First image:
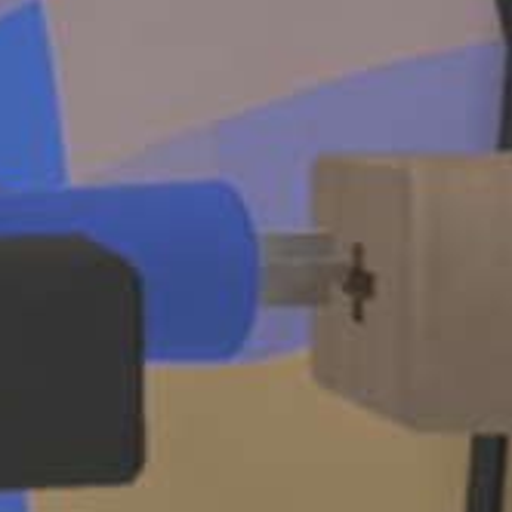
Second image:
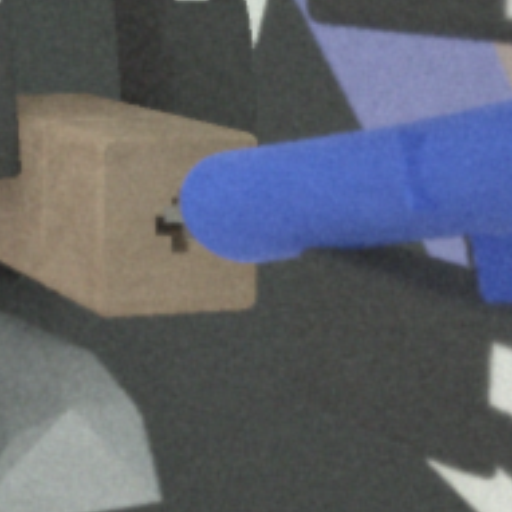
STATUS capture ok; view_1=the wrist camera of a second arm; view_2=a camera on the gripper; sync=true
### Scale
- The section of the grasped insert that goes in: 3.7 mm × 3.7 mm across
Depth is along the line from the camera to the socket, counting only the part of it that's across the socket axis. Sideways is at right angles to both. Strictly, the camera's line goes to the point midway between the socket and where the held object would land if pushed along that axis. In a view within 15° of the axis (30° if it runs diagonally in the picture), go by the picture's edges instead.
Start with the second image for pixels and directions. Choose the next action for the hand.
Tilt the grasped insert's back end 15° down in the image and 7° away from the camera, pivoting on its tip. Shift the grasped insert 0.9 mm down in the image and 1.4 mm away from the camera. Then push it straight in.
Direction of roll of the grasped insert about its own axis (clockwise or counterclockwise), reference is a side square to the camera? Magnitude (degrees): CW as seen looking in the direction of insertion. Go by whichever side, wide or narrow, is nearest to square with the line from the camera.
Clockwise, 7°
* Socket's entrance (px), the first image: [357, 282]
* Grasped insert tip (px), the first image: [325, 267]
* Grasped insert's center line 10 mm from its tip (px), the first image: [157, 271]
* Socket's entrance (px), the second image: [180, 224]
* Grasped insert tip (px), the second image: [186, 214]
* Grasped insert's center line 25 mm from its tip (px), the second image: [444, 176]
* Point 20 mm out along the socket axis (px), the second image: [382, 300]
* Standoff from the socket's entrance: 2.2 mm
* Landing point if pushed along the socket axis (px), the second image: [168, 207]
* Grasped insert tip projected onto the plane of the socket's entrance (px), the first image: [368, 267]
